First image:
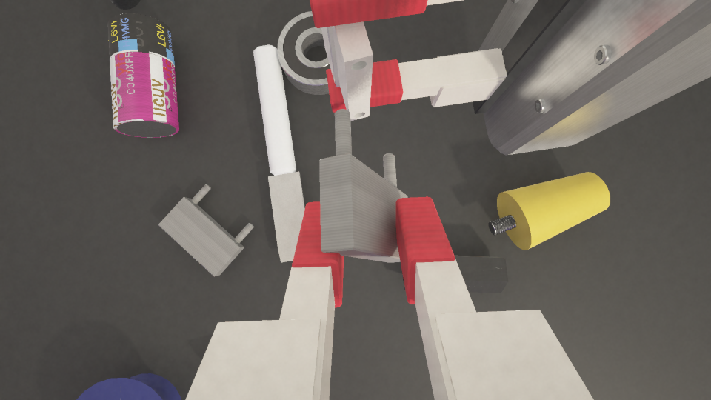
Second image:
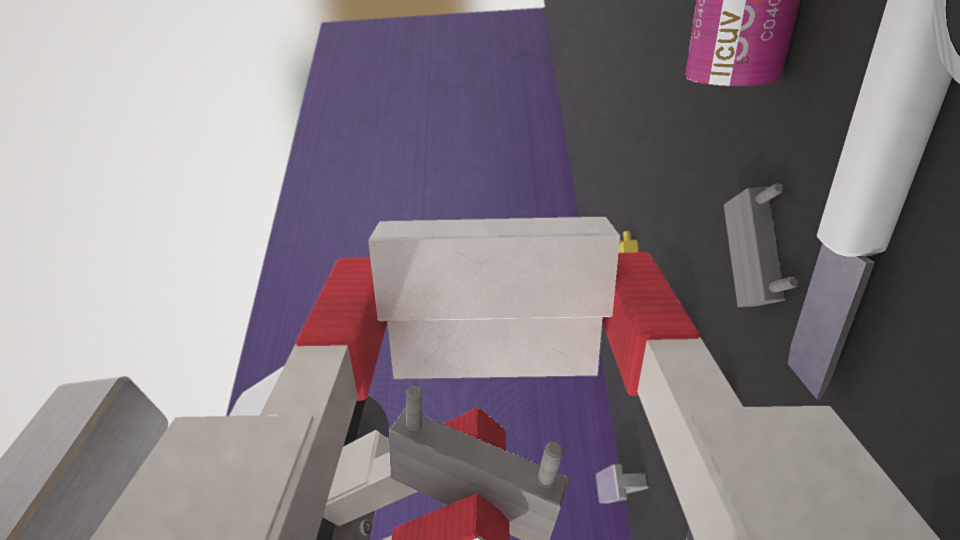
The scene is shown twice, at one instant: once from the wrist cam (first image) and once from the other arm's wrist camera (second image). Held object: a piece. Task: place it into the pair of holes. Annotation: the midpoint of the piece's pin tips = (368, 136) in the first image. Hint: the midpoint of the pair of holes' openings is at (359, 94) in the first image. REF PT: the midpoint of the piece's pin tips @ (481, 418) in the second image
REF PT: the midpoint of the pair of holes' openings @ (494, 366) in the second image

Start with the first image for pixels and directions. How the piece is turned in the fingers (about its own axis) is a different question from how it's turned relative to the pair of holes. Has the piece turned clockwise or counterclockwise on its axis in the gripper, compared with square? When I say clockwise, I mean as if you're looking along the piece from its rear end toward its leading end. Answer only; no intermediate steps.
counterclockwise
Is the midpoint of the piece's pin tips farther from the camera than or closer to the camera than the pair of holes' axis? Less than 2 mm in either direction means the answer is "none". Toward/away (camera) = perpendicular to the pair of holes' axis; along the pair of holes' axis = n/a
closer
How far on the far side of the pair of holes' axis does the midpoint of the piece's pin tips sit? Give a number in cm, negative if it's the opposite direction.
-0.33
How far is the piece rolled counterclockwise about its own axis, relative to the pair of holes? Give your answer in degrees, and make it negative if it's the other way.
23
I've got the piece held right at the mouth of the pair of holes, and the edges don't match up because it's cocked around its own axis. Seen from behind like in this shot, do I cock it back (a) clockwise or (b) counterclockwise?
a
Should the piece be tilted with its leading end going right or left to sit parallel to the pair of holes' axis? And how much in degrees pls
12° left
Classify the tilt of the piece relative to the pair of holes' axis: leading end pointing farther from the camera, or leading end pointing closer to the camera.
farther
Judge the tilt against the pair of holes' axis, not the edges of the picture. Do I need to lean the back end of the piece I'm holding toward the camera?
No.
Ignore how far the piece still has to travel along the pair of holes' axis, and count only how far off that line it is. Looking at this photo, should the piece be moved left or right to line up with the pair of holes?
It should be moved right.
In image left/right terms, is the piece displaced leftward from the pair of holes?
Yes
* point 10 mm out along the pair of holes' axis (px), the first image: (367, 124)
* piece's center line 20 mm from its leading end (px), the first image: (372, 201)
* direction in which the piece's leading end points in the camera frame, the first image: [-0.04, -0.97, 0.24]
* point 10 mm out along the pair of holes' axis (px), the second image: (495, 404)
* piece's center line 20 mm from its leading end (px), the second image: (474, 467)
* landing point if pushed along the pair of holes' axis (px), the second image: (480, 364)
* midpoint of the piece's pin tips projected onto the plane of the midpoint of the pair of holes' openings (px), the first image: (355, 90)
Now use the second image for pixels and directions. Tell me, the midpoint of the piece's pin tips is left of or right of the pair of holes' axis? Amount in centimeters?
0.32 cm left
